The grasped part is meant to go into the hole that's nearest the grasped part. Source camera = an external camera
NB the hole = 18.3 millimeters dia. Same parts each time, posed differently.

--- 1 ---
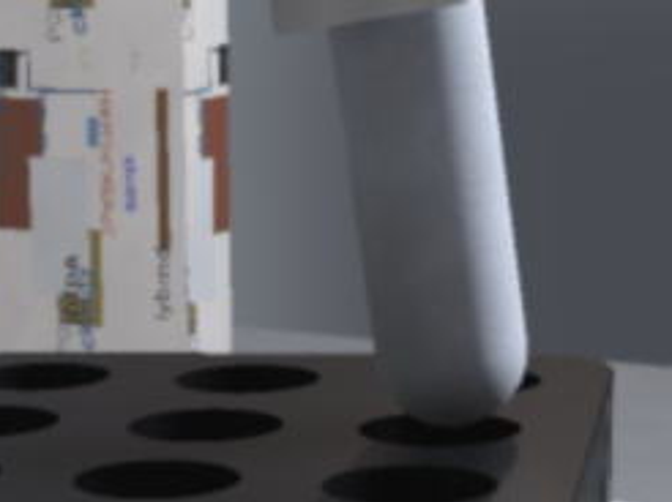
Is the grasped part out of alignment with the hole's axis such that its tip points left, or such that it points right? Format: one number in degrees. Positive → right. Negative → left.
8

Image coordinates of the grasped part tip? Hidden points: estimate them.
(460, 422)

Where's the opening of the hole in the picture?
(439, 428)

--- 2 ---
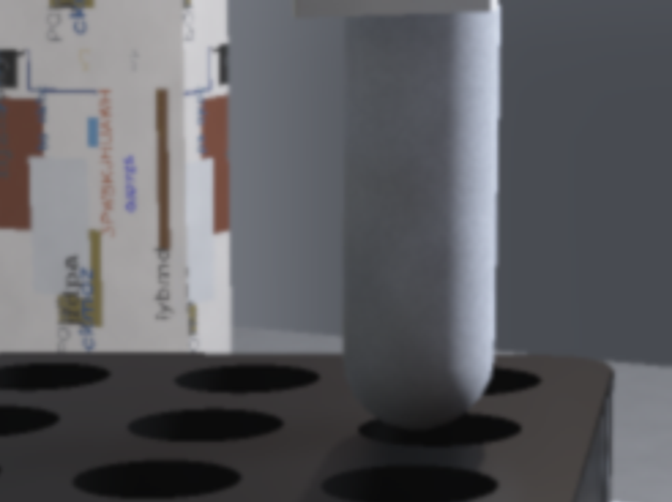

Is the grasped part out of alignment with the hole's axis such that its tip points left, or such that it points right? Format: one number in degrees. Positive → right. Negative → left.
0

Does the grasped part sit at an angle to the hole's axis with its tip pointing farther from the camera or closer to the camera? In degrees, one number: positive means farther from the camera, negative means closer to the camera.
0

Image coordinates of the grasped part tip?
(417, 426)

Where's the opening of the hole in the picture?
(439, 428)

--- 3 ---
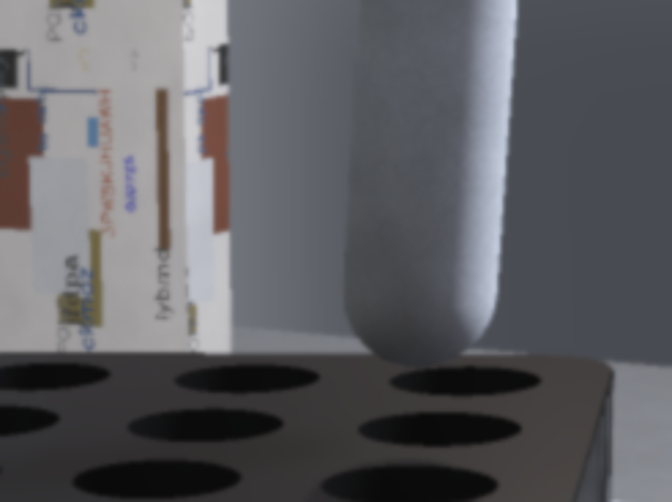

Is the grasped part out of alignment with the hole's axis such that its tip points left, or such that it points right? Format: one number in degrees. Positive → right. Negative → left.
-3

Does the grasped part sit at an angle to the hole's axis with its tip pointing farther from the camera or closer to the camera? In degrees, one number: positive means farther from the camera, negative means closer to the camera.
2

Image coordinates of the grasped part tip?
(414, 364)

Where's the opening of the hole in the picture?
(439, 428)

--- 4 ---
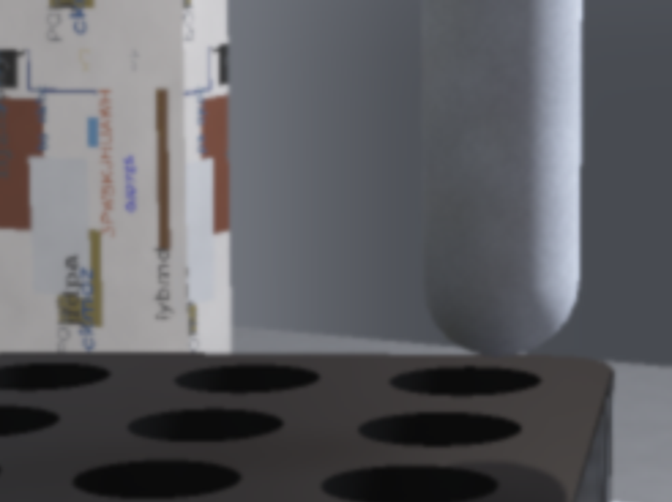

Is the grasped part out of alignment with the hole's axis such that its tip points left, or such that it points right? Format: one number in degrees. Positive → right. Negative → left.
1

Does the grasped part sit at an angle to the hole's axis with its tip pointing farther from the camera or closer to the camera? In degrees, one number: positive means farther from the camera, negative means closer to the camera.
-3

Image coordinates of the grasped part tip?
(500, 354)

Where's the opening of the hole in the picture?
(439, 428)
